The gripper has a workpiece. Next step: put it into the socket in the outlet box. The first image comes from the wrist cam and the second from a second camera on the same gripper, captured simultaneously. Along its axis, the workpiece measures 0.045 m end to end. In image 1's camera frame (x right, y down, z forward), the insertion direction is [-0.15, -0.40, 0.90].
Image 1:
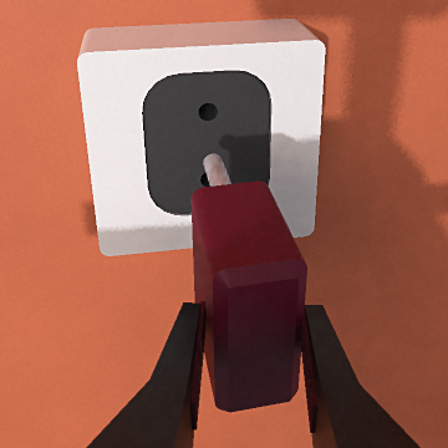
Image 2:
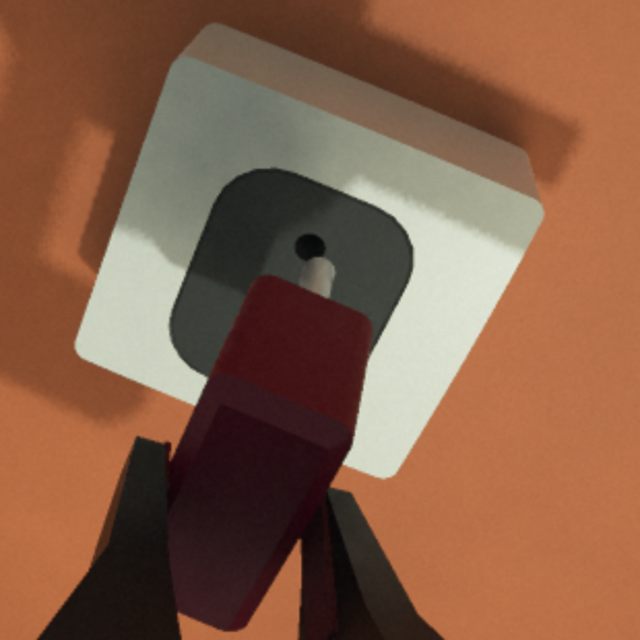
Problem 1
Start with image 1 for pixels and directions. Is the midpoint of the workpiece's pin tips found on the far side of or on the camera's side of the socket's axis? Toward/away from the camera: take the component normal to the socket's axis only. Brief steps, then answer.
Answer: Image 1: tip at [212, 196], socket at [208, 146]
Image 2: tip at [293, 326], socket at [287, 297]
Let g be the gap along the axis, d the offset away from image 1's camera, and s the offset to the right in image 1
s ≈ -2.2 mm
In image 1 it looks 11.4 mm out along the axis: 0.46 g + 0.89 d + 0.01 s = 11.4
In image 2 it looks 3.7 mm out along the axis: 0.5 g - 0.87 d + 0.05 s = 3.7
Solving: g = 15.8 mm, d = 4.7 mm
So: Far side
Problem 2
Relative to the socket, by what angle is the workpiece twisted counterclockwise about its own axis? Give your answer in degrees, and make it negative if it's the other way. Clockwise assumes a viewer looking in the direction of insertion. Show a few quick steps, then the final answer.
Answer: Across its tip, its midline runs from [204, 197] to [221, 195]
Matched to the socket, that would run from [204, 197] to [221, 195]
So it's rolled about 0°
So: 0
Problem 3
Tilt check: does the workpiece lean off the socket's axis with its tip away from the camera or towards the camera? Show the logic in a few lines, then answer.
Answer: Tip at [212, 196]
30 mm back along its center line: [241, 285]
If it were straight, that would be at [234, 281]
The difference has a component of 6.4 px away from the camera
At about 4.25 px/mm, that's 6.4 / 4.25 = 1.5 mm
Its back end leans asin(1.5 / 30) = 3° that way, so its tip points towards the camera
So: Towards
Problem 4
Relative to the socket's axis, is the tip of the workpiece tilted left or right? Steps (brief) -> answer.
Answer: Tip at [212, 196]
30 mm back along its center line: [241, 285]
If it were straight, that would be at [234, 281]
The difference has a component of 5.9 px right
At about 5.41 px/mm, that's 5.9 / 5.41 = 1.1 mm
Its back end leans asin(1.1 / 30) = 2° that way, so its tip points left
So: Left
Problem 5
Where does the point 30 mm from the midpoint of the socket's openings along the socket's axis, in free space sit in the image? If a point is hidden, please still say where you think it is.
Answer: [227, 210]
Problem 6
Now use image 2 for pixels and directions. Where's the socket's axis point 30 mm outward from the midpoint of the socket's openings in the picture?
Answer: [256, 407]
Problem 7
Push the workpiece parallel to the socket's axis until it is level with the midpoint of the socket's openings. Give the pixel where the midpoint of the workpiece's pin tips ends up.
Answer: [306, 274]
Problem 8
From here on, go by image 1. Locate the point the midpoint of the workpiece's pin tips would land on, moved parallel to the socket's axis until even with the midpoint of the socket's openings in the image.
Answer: [204, 164]
